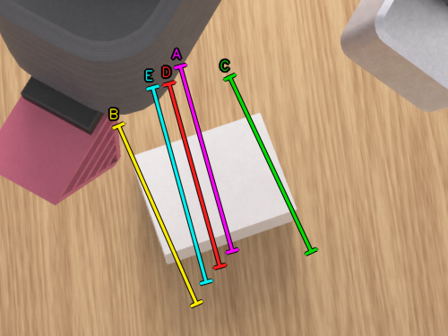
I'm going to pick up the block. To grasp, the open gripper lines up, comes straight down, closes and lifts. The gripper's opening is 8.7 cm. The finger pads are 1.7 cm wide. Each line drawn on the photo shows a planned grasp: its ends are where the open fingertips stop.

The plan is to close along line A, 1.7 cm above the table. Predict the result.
It's held firmly, and lifts cleanly.
